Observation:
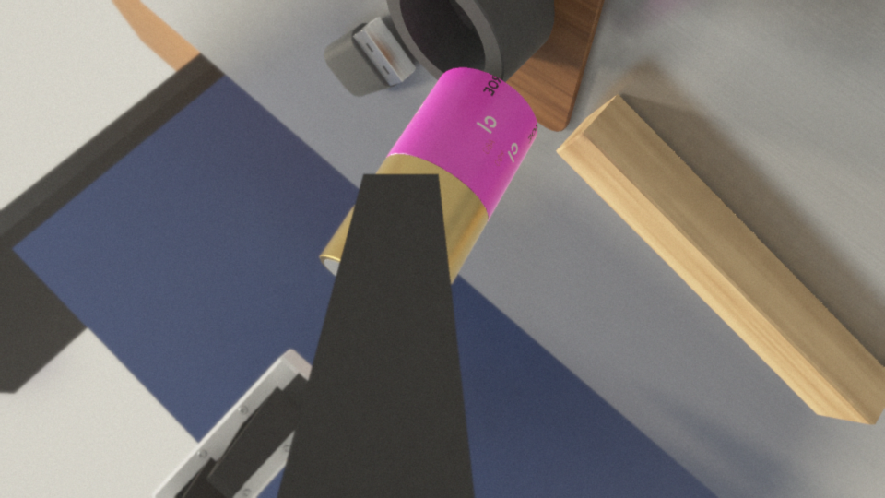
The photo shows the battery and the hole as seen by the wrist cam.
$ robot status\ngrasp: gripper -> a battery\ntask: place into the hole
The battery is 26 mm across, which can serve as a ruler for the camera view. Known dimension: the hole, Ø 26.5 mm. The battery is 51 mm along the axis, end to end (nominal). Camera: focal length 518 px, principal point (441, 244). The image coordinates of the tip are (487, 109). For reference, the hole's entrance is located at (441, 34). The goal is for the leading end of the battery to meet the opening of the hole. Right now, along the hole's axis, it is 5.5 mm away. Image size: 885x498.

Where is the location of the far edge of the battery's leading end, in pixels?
(464, 127)

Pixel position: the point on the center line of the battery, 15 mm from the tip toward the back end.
(456, 159)

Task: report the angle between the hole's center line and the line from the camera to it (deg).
60

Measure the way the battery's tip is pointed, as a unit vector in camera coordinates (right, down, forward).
[0.49, -0.82, 0.30]

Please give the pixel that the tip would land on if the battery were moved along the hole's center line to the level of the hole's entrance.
(501, 94)

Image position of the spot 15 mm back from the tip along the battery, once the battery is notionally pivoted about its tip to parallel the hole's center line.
(444, 152)

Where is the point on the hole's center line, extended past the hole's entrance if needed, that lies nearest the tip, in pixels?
(425, 48)

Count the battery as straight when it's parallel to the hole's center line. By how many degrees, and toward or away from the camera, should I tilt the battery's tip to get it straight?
5 degrees, toward the camera.

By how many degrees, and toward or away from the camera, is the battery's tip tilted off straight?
5 degrees, away from the camera.

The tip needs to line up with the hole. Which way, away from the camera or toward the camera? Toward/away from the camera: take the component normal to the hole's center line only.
Away

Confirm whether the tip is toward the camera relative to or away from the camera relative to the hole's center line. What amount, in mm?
2.9 mm toward

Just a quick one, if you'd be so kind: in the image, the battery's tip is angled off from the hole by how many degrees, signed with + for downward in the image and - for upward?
-11°

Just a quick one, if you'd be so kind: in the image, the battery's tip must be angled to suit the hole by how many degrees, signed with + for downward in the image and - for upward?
+11°
